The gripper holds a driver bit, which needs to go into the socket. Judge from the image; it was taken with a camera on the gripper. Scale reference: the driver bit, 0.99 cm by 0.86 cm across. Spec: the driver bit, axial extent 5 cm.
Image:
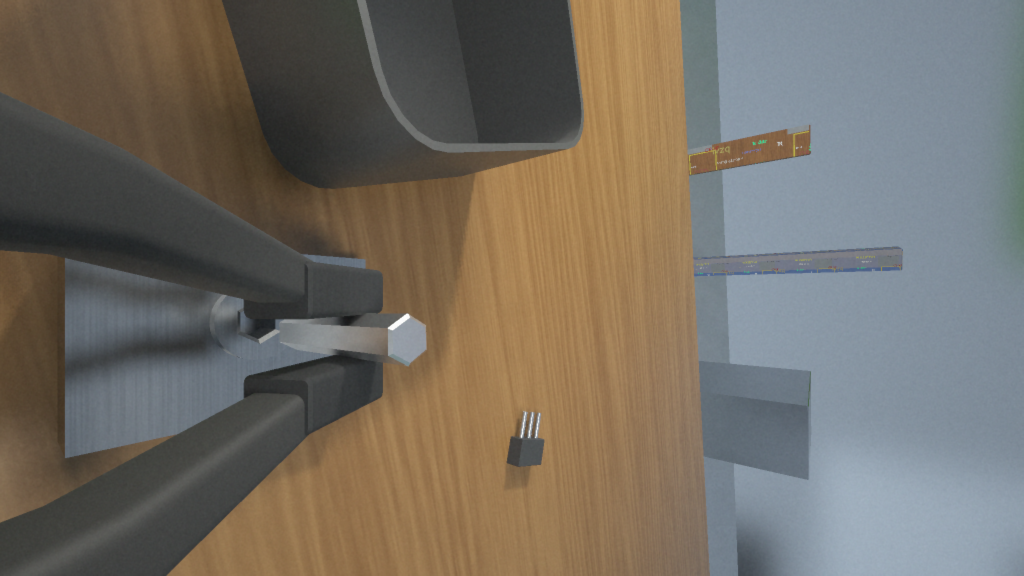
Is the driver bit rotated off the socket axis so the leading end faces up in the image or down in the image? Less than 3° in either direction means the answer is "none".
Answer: none

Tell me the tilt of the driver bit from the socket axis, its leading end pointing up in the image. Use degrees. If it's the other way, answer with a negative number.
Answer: -1

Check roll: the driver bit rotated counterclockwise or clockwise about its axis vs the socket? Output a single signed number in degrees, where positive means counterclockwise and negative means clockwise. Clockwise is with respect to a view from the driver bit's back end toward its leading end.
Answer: 0

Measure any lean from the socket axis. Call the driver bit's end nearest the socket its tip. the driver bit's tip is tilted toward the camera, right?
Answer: no

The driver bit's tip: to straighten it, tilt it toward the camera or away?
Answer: Toward, by 2°.

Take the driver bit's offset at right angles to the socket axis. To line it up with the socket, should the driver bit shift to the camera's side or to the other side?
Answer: the camera's side
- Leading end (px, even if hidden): (295, 331)
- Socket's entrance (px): (260, 321)
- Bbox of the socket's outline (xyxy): [242, 304, 276, 338]
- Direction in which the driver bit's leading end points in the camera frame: [-0.77, 0.02, 0.63]
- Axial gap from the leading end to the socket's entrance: 19 mm
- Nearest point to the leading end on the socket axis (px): (289, 324)
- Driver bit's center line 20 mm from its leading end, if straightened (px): (335, 335)
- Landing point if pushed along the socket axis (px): (265, 327)
